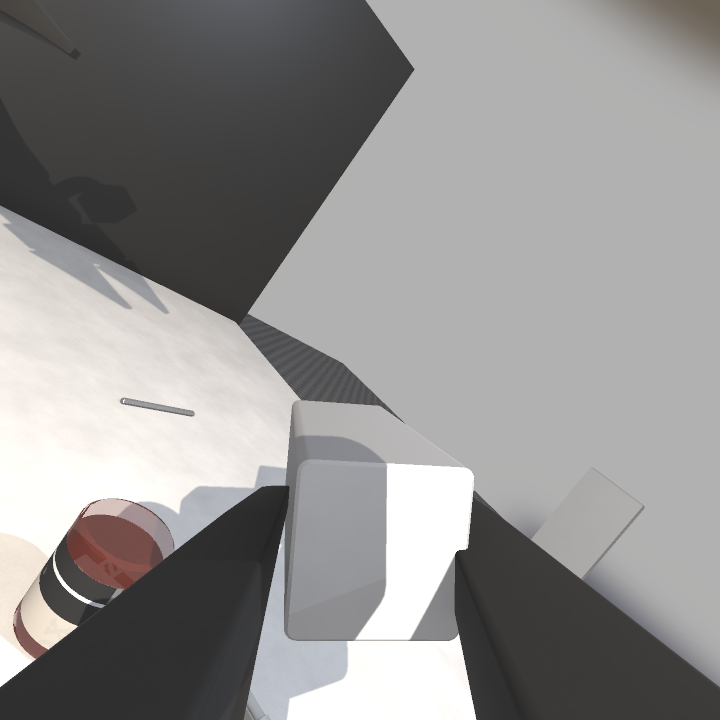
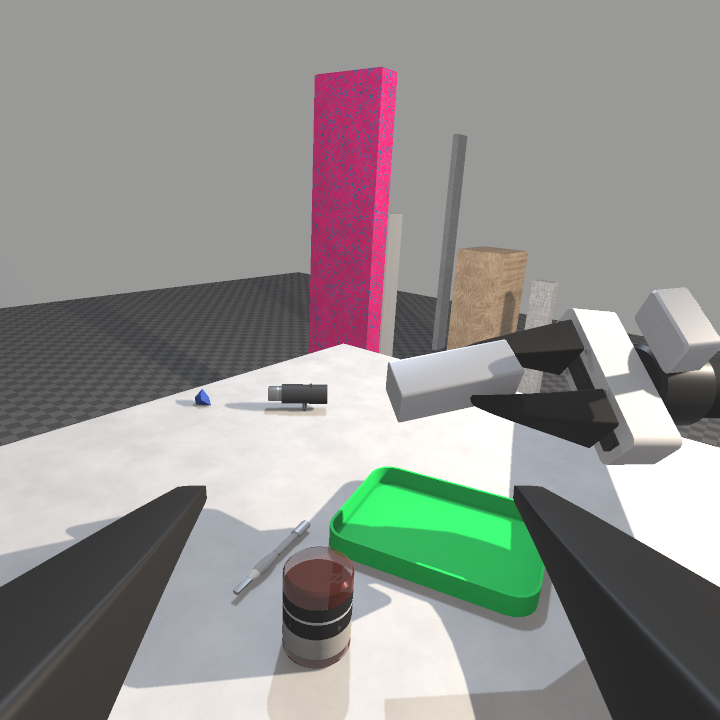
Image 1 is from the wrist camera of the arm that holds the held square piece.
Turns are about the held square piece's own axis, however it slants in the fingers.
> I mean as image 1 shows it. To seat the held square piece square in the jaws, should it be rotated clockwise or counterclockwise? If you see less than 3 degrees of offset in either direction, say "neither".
Counterclockwise

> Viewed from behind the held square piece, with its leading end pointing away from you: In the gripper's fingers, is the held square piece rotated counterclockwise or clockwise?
Clockwise
